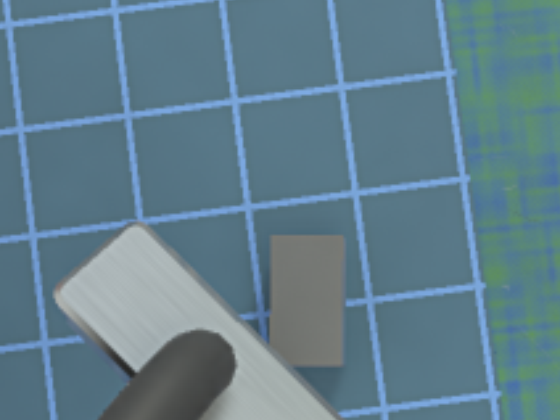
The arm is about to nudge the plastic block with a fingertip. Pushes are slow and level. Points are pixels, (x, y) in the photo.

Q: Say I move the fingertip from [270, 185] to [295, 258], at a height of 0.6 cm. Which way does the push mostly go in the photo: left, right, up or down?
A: down

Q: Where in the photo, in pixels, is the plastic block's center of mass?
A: [308, 302]

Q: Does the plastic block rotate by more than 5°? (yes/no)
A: no
